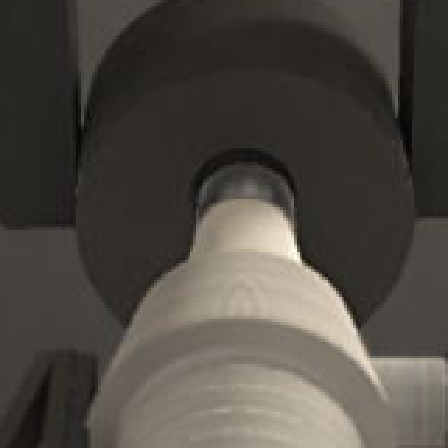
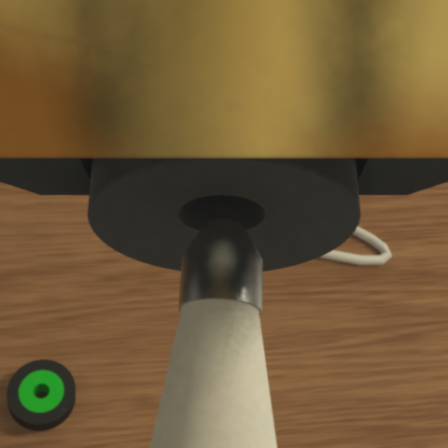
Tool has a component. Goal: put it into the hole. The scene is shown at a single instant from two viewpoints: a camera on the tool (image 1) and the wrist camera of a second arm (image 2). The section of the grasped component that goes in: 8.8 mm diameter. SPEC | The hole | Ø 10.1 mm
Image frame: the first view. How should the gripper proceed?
Tilt the component's rear end 2.4 deg to the right, pivoting on its leading end. Move the component 3 mm further from the camera. Then slide it straight in.
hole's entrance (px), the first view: (242, 196)
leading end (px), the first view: (246, 184)
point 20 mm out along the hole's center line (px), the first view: (249, 307)
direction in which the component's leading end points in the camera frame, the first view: [0.00, -0.35, 0.94]
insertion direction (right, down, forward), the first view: [-0.04, -0.33, 0.94]
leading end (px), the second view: (223, 227)
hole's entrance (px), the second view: (221, 215)
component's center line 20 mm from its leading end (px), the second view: (215, 411)
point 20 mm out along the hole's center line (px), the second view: (221, 389)
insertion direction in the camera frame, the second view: [0.00, -0.89, 0.46]
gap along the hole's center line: 3 mm
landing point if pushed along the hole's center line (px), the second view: (223, 205)
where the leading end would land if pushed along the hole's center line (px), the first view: (245, 171)
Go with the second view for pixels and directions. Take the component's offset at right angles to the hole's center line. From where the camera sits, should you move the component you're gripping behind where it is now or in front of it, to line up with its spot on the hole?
Behind
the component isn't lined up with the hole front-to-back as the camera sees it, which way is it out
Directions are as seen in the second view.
forward, toward the camera
